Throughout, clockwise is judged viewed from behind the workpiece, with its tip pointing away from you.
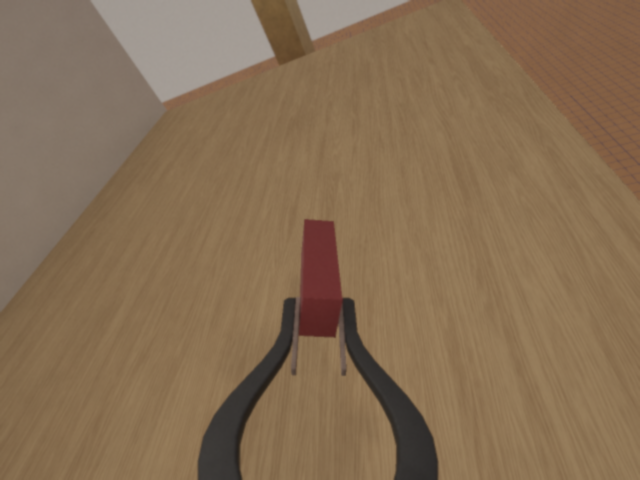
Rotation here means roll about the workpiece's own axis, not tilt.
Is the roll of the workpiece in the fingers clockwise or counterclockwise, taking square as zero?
Clockwise

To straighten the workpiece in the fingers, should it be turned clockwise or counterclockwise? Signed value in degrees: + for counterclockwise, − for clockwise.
5

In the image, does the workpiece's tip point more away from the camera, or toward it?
Away
